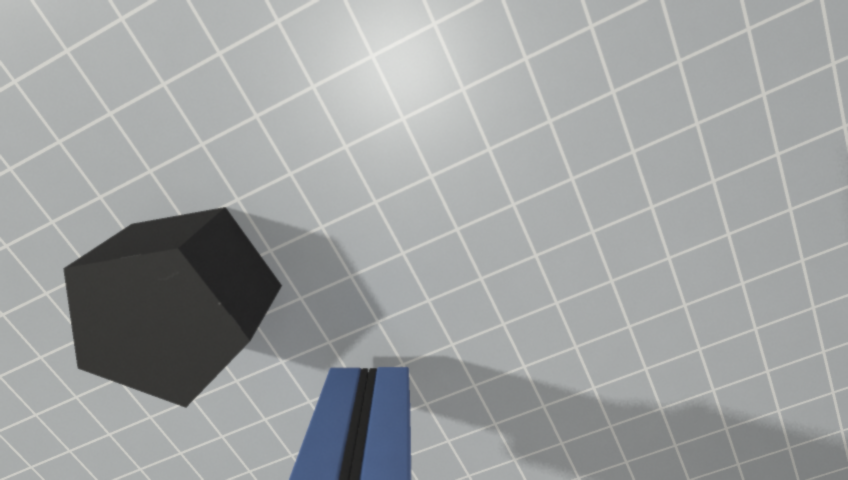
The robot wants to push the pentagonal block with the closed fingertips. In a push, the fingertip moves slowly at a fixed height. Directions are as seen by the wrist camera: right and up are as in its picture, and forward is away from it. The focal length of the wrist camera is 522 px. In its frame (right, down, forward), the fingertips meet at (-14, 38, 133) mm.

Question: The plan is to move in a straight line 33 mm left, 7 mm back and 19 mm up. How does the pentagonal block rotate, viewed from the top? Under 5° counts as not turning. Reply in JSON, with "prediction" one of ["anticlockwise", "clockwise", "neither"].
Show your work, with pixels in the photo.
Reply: The push goes from (370, 389) to (232, 319).
In the photo, it goes mostly left.
The center of mass is at (178, 300). Projected to the push's height, it's at (185, 293).
The push's line passes through the center of mass.
Pushing left, through the center of mass, slides it with almost no turn.
Answer: {"prediction": "neither"}
